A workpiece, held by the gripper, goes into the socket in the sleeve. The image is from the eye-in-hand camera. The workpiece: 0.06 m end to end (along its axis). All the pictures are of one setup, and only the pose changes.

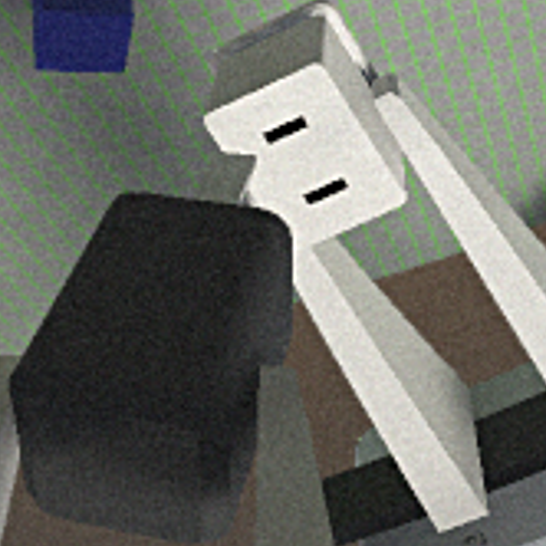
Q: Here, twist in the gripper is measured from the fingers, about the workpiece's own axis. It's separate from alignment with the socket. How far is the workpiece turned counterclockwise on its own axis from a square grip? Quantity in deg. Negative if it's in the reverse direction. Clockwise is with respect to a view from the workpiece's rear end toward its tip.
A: +1

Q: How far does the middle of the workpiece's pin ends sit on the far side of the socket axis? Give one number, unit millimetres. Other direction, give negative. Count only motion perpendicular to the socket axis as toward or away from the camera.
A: +2
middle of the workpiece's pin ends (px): (236, 190)

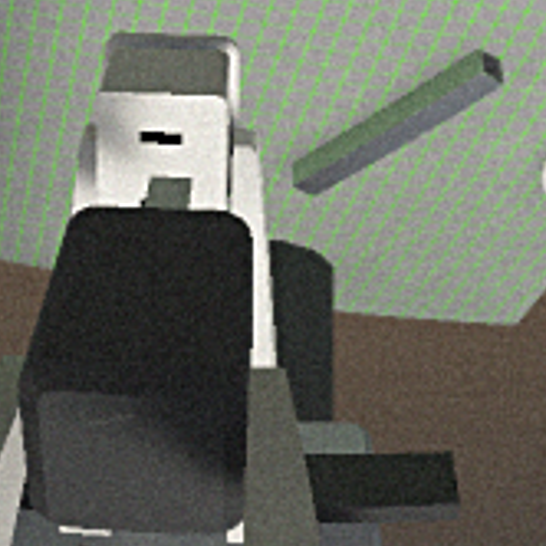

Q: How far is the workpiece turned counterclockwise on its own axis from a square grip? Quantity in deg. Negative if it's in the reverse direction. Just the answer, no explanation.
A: 0
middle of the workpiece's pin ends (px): (172, 215)

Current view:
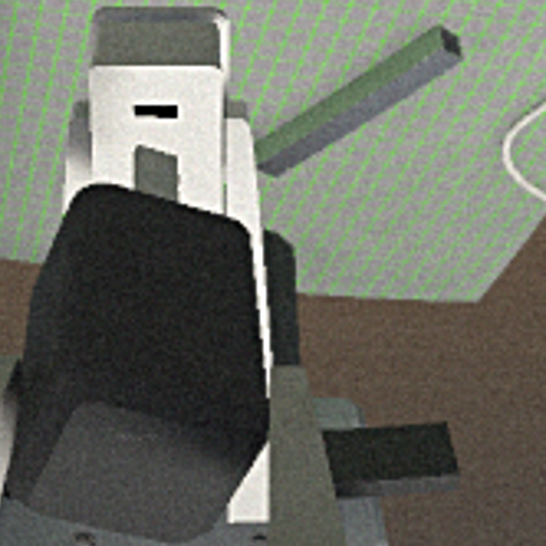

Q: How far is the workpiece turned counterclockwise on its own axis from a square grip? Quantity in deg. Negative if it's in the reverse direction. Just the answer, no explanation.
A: -22

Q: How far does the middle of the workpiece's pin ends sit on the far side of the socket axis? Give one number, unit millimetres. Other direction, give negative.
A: 0
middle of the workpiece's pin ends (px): (141, 183)

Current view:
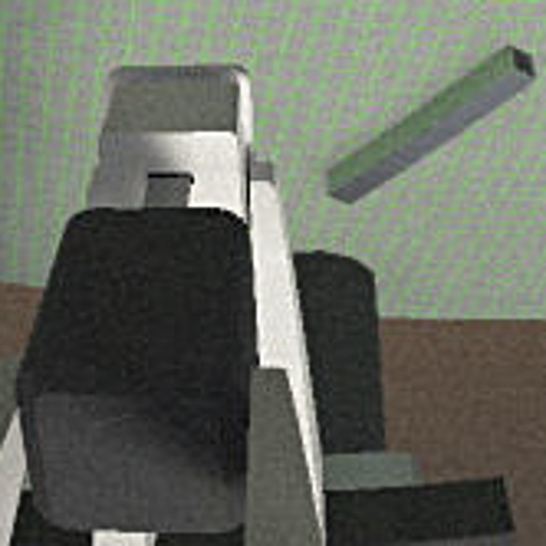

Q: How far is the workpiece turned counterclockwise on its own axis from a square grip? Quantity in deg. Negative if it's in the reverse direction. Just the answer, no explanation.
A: +3

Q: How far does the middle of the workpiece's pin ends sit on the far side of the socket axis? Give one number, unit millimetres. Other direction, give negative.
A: 0
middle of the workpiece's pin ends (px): (172, 215)

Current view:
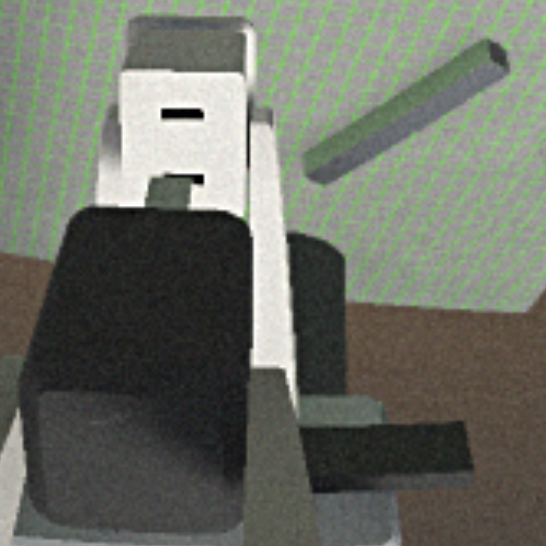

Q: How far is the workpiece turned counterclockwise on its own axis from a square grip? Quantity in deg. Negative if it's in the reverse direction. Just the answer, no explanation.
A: 0

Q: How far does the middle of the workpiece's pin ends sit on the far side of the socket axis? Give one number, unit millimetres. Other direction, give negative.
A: 0
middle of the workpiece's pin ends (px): (172, 215)

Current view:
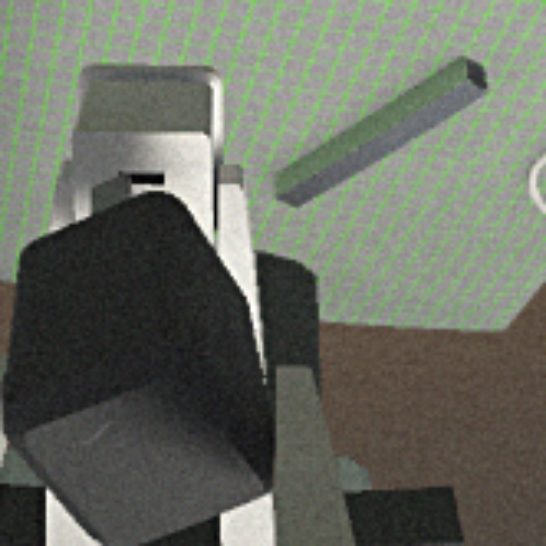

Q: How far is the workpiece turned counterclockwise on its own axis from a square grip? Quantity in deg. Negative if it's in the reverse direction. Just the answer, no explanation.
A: +27

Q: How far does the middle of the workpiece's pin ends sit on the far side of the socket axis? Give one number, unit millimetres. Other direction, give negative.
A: 0
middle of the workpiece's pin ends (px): (131, 214)

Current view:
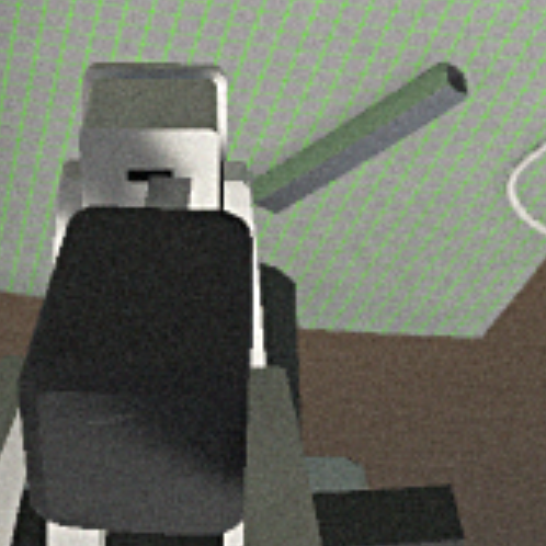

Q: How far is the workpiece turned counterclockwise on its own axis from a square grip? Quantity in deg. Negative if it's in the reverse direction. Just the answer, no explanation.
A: 0

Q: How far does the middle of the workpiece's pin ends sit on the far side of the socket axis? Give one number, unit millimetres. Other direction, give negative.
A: 0
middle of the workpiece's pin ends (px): (172, 215)
